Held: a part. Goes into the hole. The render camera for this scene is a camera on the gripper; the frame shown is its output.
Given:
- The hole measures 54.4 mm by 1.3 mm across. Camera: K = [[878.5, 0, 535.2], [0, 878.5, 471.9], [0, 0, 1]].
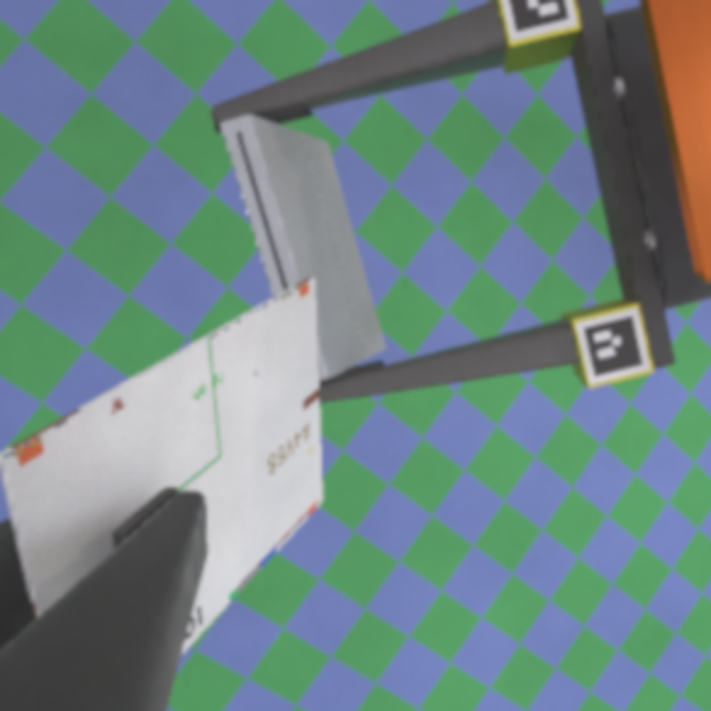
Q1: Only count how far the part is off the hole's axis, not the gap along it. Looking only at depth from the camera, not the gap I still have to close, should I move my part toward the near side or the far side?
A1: Toward the far side.
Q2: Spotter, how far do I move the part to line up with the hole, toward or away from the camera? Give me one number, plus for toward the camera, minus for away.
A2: -4 mm
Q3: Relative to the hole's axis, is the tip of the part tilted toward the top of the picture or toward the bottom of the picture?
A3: up
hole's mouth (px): (275,254)
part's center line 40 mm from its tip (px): (220,477)
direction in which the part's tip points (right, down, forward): [0.23, -0.45, 0.86]
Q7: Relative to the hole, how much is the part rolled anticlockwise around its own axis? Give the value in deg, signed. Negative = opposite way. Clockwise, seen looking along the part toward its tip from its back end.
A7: -21
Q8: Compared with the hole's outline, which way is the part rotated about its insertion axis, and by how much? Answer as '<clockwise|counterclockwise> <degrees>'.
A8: clockwise 21
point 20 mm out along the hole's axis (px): (241,256)
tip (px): (317,395)
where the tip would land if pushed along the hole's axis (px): (336,385)
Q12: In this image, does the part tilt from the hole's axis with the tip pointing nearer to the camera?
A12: yes
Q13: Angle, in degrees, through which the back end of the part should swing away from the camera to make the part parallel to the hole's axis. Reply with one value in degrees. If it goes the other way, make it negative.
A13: -13
